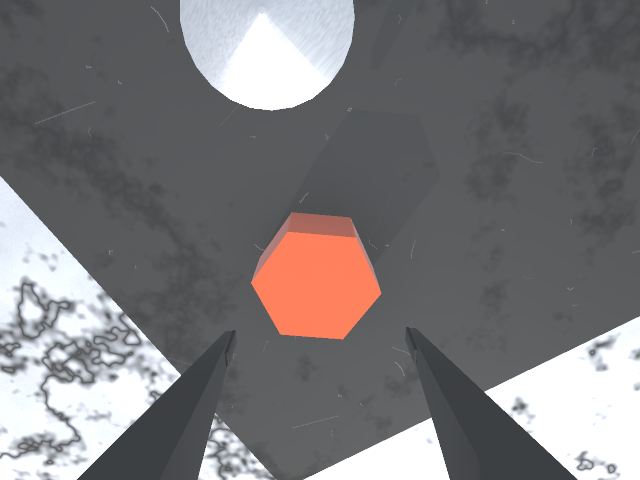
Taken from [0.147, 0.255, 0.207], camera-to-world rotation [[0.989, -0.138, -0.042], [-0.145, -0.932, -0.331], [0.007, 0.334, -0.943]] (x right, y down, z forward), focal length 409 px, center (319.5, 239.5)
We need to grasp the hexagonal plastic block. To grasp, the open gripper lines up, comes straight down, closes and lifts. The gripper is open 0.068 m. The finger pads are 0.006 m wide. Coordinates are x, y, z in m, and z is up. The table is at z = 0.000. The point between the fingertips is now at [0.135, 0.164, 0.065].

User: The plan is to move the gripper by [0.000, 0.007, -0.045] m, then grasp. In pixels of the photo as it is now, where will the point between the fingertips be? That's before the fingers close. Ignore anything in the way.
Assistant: [318, 272]

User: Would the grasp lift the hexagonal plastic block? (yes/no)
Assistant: yes
